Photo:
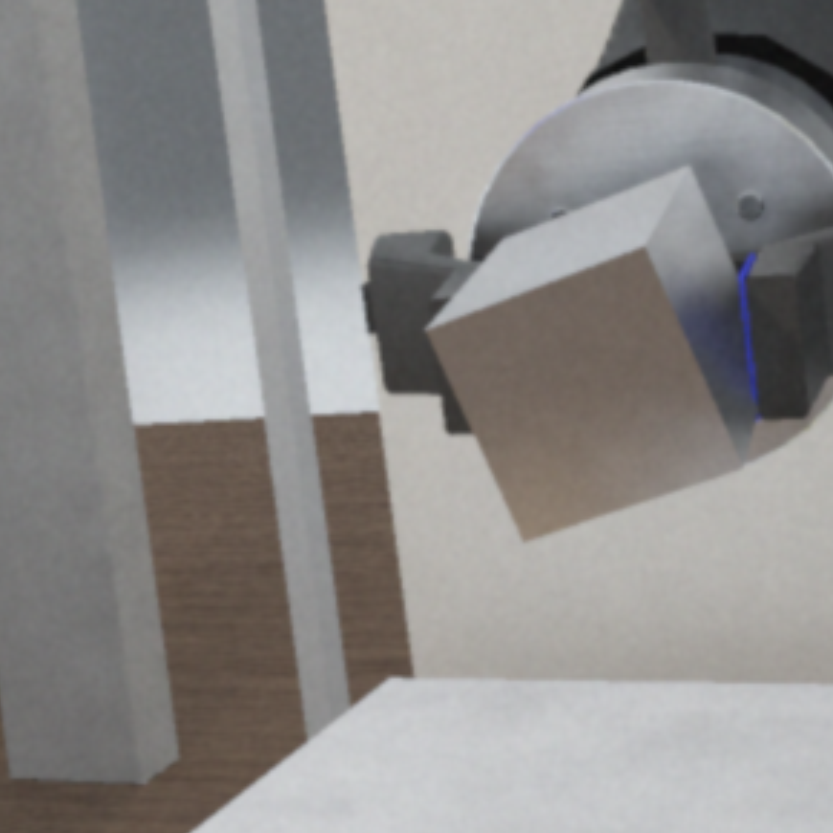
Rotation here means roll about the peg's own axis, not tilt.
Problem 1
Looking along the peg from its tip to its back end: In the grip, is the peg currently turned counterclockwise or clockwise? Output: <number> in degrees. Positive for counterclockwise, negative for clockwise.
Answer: 17
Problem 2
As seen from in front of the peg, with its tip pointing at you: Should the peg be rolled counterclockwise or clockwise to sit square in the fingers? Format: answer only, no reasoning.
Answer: Clockwise
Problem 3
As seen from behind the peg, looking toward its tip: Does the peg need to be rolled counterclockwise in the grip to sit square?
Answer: Yes
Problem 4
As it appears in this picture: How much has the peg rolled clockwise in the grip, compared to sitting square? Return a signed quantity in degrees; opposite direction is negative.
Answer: -17
